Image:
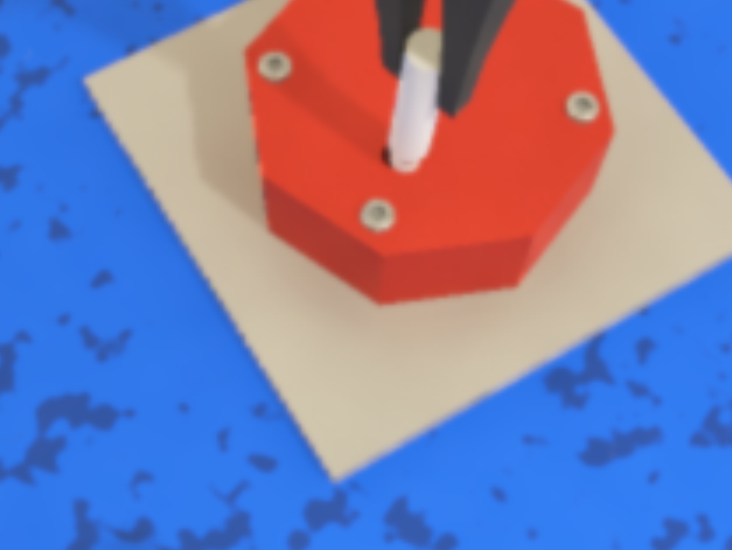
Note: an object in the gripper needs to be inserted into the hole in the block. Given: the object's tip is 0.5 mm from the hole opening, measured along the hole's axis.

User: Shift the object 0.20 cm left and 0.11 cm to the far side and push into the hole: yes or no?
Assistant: No. Tilt the object's top 3 deg left and 5 deg to the far side, pivoting on its leading end. Then make that move, and guide it straight in.
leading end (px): (405, 160)
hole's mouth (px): (395, 155)
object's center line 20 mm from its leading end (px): (416, 108)
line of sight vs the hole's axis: 34 deg
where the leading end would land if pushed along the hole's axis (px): (405, 161)
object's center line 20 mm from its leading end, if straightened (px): (411, 99)
